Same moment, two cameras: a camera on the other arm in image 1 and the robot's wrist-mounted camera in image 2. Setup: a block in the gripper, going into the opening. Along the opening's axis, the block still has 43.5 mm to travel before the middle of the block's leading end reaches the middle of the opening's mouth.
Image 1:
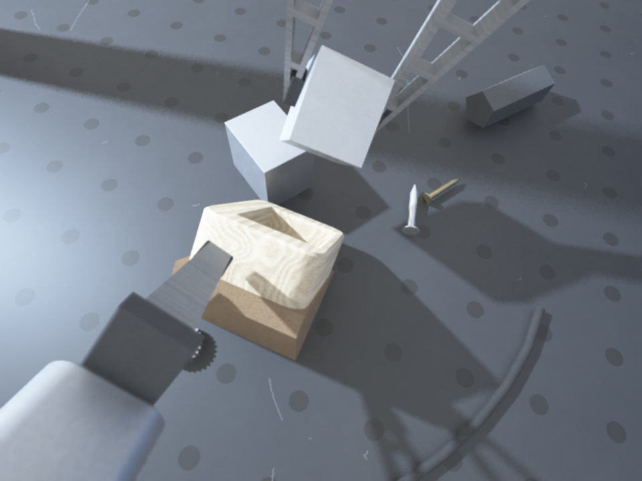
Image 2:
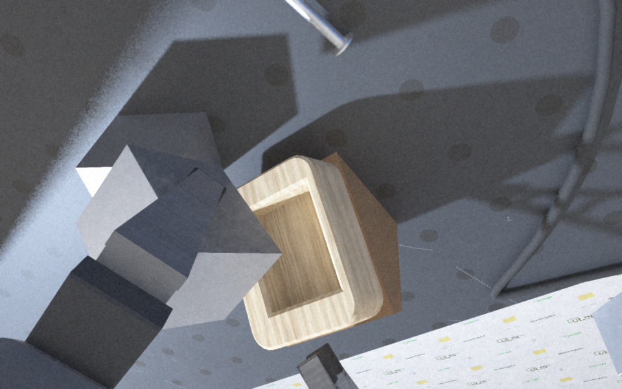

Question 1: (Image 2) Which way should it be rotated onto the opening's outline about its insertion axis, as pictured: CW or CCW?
CW
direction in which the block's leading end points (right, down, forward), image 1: [-0.35, 0.92, 0.17]
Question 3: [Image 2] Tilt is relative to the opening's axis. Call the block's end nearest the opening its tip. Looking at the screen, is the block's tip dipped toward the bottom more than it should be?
Yes
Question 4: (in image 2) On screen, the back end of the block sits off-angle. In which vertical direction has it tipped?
Up
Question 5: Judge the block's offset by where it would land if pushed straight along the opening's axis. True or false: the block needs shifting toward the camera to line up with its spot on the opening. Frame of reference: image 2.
True
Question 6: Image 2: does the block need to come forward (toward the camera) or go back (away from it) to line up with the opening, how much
forward, 3.4 mm
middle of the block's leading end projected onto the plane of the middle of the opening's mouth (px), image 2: (281, 239)
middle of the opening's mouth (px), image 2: (287, 248)
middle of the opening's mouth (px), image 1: (292, 224)
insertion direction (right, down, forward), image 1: [-0.34, 0.92, 0.21]
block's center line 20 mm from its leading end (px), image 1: (328, 119)
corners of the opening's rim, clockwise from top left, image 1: (240, 215), (273, 207), (333, 231), (316, 246)
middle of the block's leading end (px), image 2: (222, 240)
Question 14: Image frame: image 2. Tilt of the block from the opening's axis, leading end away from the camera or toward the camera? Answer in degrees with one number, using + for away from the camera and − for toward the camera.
-1
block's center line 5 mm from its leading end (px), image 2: (214, 240)
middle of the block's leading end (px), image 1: (316, 153)
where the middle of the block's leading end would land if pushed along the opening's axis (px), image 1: (292, 222)
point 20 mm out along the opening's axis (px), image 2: (262, 249)
